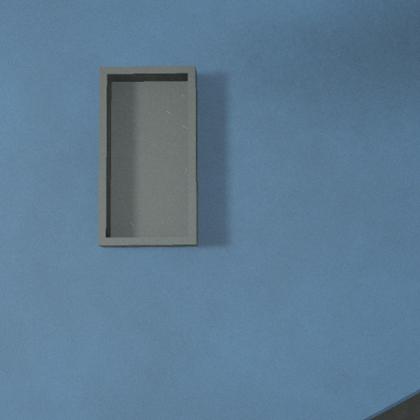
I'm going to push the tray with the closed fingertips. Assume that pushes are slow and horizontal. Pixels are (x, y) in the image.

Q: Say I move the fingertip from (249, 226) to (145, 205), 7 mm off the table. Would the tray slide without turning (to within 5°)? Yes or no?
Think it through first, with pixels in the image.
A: In the image, it goes mostly left.
The center of mass is at (149, 158).
The push's line passes below the center of mass.
Pushing left, below the center of mass, turns it clockwise.
Answer: No
